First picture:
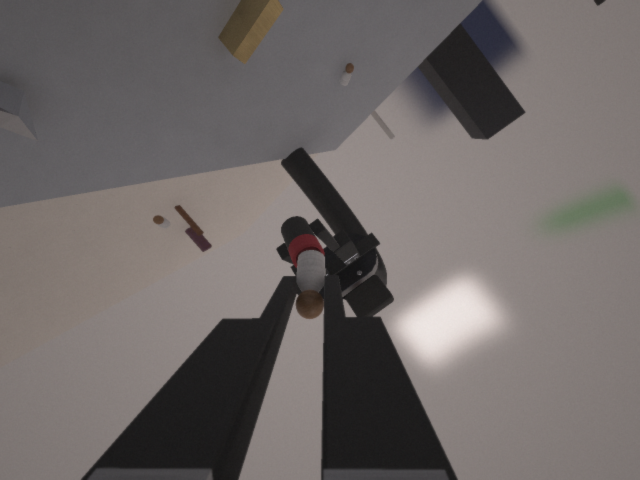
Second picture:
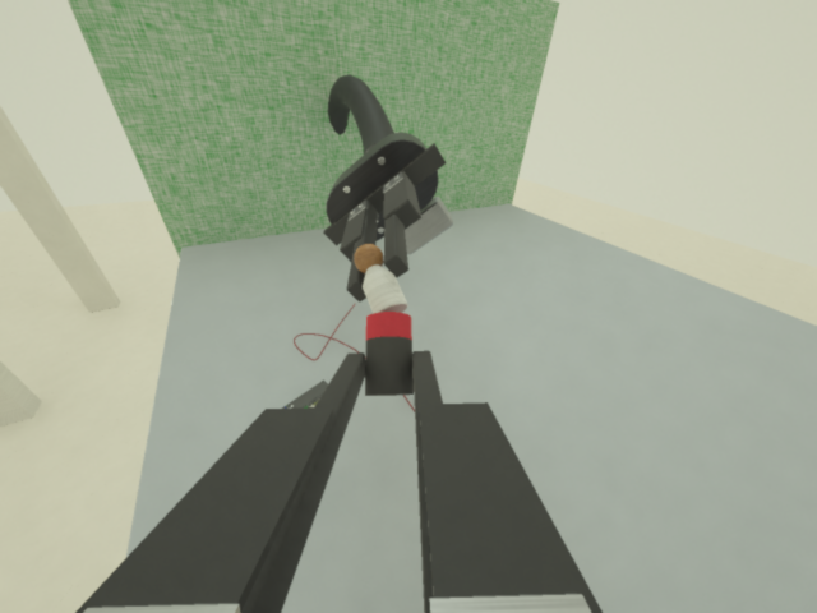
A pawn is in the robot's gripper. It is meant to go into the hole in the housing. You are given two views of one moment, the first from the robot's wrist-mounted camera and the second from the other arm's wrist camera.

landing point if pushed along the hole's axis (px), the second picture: (392, 318)
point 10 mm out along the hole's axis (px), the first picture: (313, 268)
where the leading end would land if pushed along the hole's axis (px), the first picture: (310, 255)
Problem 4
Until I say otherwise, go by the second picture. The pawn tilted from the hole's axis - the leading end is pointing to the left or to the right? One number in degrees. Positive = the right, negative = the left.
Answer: 21.3
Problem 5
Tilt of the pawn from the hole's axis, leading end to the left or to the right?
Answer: right
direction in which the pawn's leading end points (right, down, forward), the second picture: [0.39, 0.86, -0.32]
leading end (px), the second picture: (392, 312)
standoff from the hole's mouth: 2.9 mm
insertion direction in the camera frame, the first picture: [-0.34, -0.57, 0.75]
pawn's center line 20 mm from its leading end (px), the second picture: (376, 276)
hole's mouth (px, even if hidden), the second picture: (388, 318)
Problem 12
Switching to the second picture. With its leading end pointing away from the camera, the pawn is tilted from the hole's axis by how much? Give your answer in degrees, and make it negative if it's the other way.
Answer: -3.7
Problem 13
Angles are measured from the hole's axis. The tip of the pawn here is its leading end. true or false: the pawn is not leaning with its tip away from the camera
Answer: true
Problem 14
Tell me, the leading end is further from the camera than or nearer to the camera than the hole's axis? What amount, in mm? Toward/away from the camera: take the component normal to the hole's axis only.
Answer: further, 0.6 mm
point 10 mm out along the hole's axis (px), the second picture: (388, 297)
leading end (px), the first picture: (311, 258)
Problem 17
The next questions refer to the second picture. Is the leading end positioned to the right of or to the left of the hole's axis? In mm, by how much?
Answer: right, 1.5 mm
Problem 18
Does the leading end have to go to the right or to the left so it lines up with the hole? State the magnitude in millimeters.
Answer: left, 1.5 mm
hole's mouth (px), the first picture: (308, 257)
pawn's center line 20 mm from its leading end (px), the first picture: (310, 287)
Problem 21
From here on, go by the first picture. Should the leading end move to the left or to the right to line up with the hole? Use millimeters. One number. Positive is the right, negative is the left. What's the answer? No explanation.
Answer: -1.2
